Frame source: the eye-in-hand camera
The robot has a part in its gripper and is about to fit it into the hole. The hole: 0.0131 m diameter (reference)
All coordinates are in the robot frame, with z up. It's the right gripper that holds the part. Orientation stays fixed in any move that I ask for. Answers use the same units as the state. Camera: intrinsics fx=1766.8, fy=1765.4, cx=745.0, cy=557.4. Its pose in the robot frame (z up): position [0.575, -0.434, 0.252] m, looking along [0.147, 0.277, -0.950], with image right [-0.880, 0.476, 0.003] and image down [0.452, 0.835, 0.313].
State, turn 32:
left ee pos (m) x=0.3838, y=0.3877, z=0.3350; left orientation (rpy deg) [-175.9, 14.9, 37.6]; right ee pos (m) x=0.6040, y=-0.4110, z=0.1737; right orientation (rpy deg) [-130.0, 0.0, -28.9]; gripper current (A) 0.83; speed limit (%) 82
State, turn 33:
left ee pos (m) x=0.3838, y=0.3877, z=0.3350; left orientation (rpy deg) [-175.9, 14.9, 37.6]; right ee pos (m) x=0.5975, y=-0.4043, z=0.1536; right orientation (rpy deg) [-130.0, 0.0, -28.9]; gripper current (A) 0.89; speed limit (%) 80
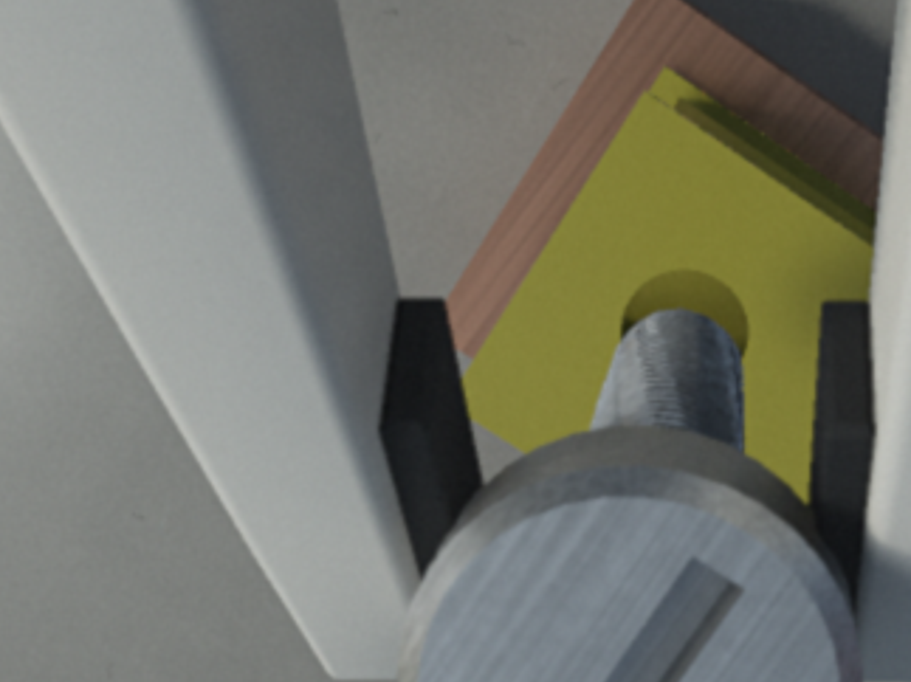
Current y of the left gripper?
0.3877 m
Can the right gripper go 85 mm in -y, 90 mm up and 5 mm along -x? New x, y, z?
x=0.5925, y=-0.4893, z=0.2436
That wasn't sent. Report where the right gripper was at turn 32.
x=0.6040, y=-0.4110, z=0.1737
